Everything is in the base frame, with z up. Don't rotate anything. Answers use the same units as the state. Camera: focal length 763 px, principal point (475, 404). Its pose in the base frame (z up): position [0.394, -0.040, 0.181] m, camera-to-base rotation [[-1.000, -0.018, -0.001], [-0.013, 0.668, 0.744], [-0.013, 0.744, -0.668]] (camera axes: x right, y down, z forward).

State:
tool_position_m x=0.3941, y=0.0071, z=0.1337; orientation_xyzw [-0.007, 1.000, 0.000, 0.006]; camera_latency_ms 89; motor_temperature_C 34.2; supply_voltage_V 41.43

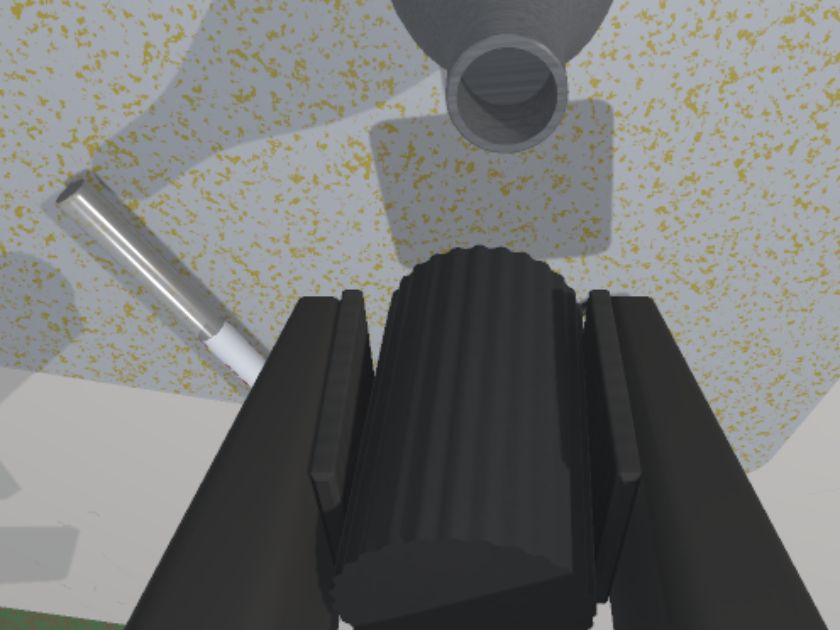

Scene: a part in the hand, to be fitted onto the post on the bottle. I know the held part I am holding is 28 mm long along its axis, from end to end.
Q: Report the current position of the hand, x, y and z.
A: x=0.3941, y=0.0071, z=0.1337
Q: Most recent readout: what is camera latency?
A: 89 ms
